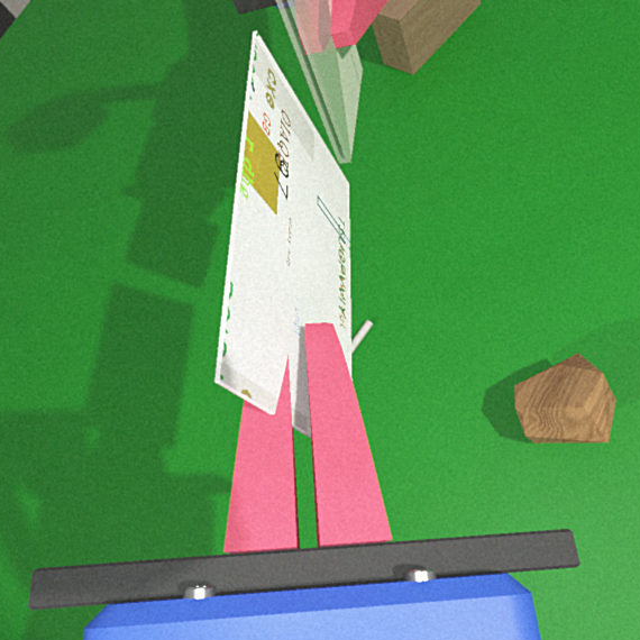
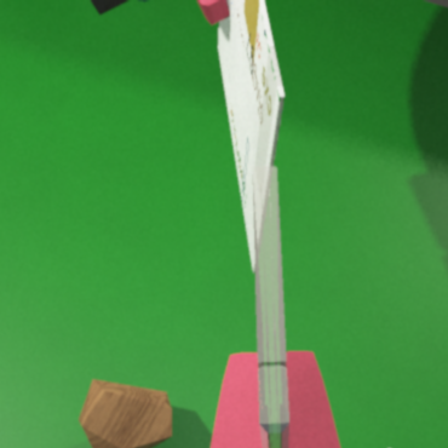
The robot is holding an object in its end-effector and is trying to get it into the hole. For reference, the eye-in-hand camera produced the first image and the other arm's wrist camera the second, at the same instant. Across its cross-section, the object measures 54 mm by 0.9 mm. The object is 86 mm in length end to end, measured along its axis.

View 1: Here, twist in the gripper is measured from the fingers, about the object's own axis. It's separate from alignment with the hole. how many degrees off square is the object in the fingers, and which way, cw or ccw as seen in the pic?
26.4° ccw
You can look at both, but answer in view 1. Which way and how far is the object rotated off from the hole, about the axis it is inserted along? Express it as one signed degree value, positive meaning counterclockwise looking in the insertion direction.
+7.6°
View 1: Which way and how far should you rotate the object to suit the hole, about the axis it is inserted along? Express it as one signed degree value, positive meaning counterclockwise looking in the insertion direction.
-7.6°
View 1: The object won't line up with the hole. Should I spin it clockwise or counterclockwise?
Spin it 7.6° clockwise.
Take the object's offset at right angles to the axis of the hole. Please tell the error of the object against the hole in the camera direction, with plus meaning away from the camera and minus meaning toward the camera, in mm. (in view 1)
-2.2 mm
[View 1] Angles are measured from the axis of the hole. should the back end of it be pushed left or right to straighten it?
left
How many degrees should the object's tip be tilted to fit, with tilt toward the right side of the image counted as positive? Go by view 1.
5.9°
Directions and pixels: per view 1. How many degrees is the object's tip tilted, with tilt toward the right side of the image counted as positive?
-5.9°
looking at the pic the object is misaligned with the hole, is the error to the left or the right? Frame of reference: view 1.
to the left
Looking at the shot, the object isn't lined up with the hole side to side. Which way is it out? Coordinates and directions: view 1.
Left
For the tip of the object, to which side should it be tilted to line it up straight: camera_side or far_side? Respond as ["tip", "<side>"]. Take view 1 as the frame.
["tip", "camera_side"]
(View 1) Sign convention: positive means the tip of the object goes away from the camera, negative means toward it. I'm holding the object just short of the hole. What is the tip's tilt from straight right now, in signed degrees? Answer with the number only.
2.1
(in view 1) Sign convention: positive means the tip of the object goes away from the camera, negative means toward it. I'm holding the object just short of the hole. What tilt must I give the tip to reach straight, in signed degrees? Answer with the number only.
-2.1
